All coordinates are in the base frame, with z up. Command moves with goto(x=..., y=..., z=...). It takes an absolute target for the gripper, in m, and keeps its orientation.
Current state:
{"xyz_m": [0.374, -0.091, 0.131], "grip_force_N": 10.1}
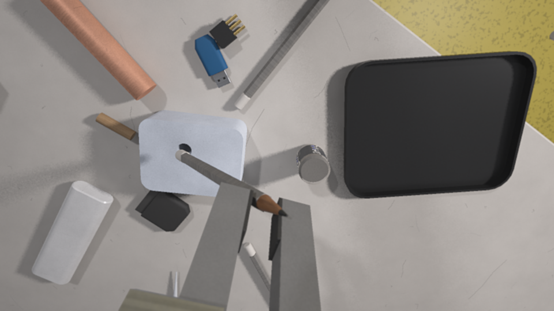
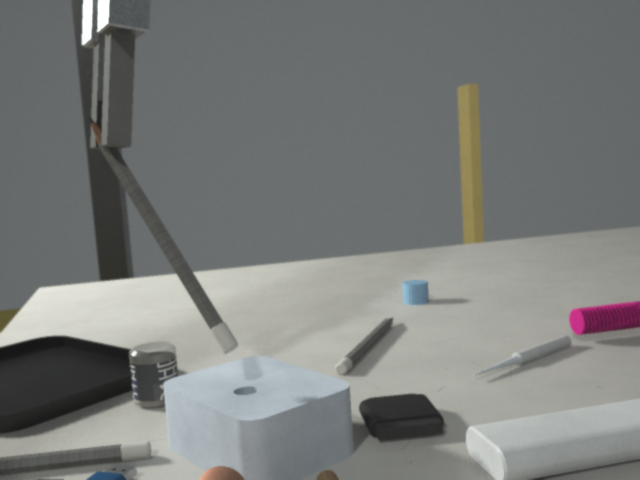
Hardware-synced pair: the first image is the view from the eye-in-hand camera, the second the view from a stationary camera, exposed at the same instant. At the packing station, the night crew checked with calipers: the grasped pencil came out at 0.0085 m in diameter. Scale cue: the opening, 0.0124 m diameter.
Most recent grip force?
10.1 N
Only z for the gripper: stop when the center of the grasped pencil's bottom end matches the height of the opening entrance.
goto(x=0.374, y=-0.091, z=0.110)
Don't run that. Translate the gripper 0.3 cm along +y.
goto(x=0.374, y=-0.088, z=0.131)
